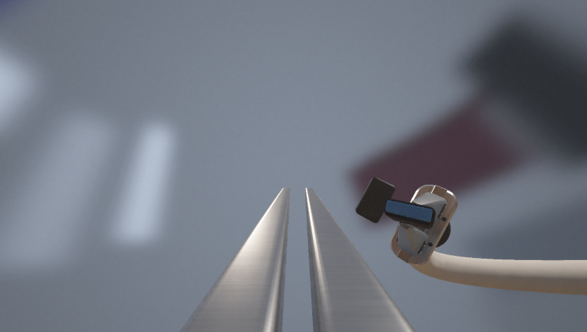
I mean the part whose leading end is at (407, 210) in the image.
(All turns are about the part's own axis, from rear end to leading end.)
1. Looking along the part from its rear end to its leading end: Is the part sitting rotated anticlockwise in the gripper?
No

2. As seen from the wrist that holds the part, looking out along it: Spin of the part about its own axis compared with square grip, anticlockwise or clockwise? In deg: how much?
Clockwise, 16 degrees
